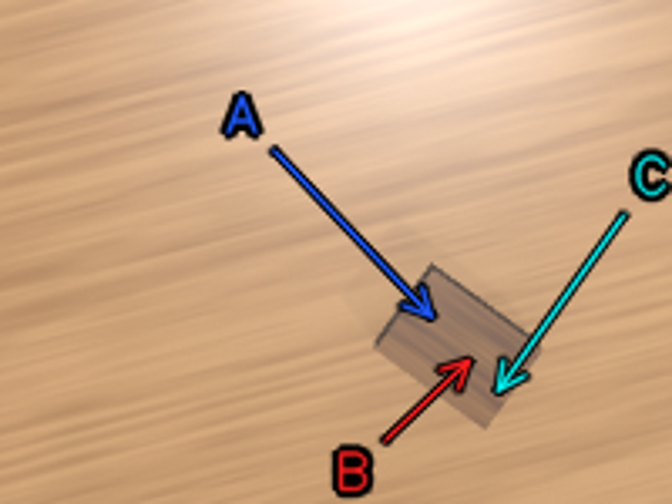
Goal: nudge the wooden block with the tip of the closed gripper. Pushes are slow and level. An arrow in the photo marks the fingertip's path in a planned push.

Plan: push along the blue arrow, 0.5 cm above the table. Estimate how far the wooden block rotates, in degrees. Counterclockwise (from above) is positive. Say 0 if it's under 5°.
0
